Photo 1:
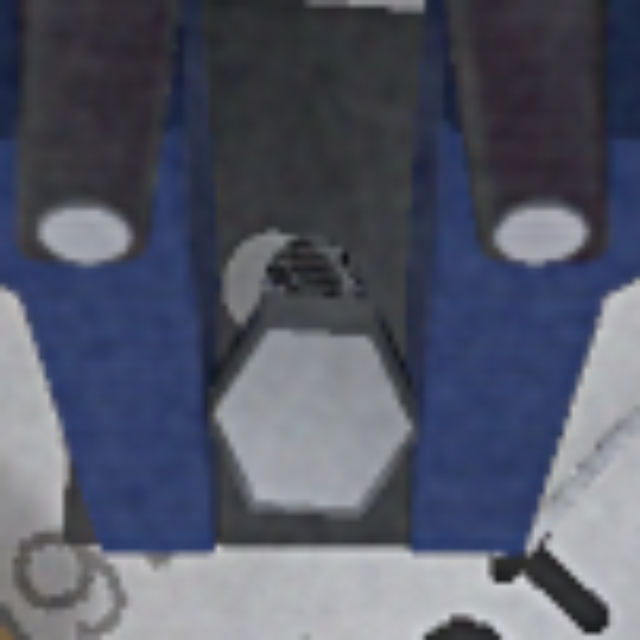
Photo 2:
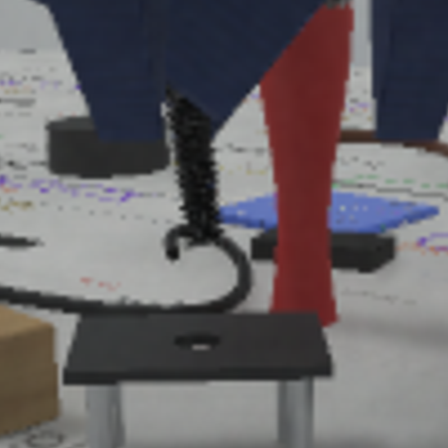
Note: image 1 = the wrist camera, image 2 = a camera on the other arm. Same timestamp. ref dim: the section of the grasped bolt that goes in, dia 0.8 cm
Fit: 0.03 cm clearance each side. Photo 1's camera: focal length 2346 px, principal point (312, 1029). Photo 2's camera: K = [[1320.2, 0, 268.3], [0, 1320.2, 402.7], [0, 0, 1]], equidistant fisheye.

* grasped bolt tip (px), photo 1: (312, 286)
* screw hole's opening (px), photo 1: (272, 285)
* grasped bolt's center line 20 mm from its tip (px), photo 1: (312, 345)
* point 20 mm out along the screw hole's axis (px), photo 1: (336, 314)
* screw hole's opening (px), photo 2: (198, 340)
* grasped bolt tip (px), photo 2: (205, 245)
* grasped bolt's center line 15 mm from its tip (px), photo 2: (194, 159)
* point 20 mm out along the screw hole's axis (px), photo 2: (195, 228)
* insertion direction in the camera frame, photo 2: [0.01, 0.94, 0.35]
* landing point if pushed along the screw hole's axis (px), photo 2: (207, 338)
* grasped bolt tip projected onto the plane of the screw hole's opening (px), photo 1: (261, 264)
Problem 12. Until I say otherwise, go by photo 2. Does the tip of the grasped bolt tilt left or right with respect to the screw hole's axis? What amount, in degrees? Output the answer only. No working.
6 degrees right
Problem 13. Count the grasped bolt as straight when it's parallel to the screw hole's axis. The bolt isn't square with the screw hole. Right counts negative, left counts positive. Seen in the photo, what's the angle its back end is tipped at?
6°
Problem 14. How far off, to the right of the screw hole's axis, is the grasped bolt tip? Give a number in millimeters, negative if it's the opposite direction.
1.7
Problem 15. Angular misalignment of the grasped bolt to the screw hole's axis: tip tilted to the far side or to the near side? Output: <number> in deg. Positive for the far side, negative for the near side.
-15
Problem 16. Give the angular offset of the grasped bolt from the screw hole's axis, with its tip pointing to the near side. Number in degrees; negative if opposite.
15
